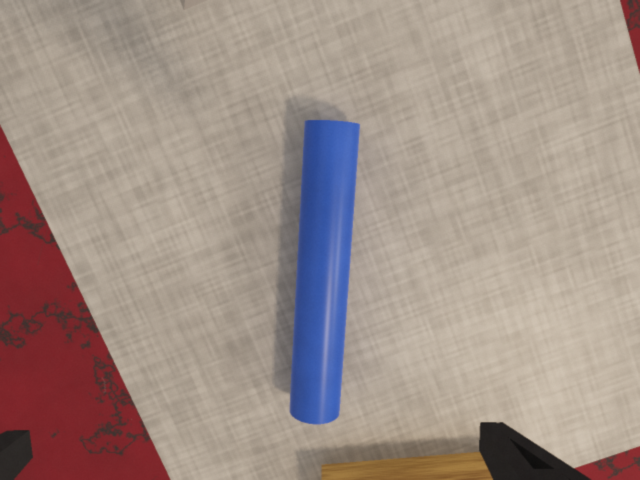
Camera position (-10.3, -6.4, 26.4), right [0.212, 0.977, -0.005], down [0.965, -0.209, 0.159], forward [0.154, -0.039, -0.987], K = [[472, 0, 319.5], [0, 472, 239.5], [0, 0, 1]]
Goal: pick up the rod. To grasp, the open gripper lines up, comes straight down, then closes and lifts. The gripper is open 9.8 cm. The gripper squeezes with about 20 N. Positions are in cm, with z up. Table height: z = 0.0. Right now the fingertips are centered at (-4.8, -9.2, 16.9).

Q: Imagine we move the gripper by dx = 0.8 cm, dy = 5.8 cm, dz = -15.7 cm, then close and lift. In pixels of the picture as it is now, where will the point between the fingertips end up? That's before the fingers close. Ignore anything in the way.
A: (402, 266)

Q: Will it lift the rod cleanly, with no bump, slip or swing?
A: No.
